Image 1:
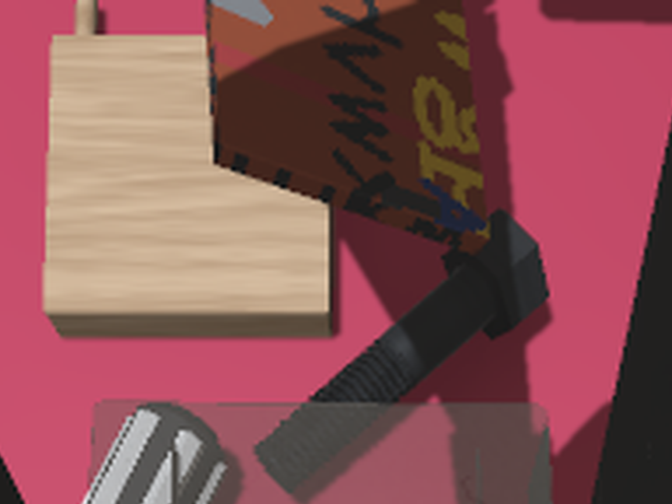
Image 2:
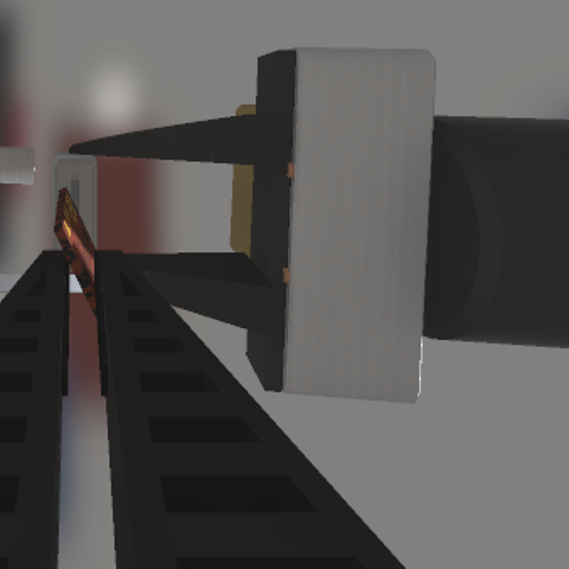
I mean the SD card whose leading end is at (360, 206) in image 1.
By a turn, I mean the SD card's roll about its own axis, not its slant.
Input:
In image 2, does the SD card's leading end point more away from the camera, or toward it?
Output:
Away

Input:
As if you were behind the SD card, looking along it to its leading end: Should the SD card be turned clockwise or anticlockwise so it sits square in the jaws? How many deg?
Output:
25° clockwise

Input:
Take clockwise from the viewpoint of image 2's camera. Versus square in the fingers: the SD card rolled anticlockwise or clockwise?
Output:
Anticlockwise
